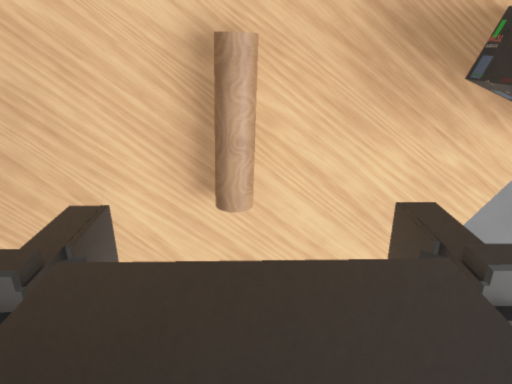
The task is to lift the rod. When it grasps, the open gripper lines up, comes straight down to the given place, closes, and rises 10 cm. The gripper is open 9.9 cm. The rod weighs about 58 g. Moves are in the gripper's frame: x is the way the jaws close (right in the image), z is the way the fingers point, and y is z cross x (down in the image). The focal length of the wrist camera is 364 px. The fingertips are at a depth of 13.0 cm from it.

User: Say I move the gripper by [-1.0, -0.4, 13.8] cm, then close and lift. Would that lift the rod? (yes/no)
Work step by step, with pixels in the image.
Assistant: Open fingertips: [167, 136] and [307, 134]
Their height above the table: 3.5 cm
Way in: clear.
Between the pads: nothing. They close 0.4 cm short of it.
Answer: no
